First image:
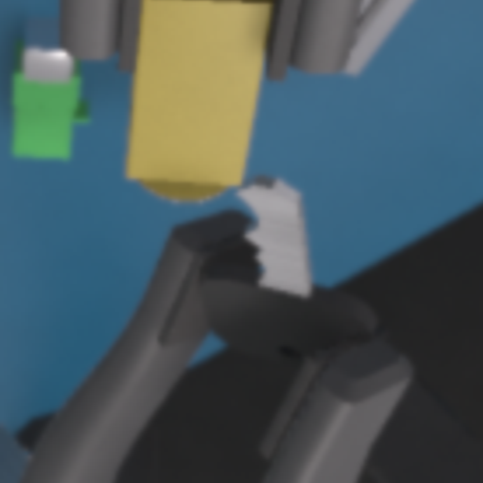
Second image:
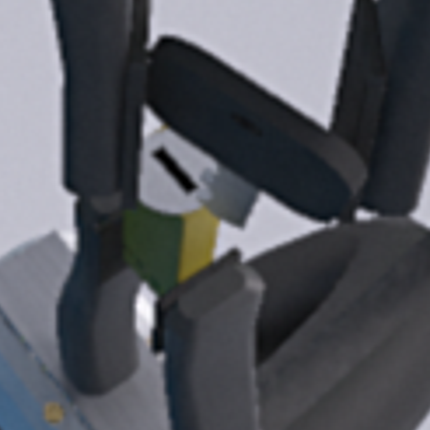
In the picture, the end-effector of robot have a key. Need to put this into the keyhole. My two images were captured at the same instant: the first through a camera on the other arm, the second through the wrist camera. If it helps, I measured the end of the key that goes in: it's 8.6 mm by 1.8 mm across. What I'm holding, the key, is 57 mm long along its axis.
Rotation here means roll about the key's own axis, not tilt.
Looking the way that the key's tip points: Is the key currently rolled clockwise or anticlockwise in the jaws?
clockwise
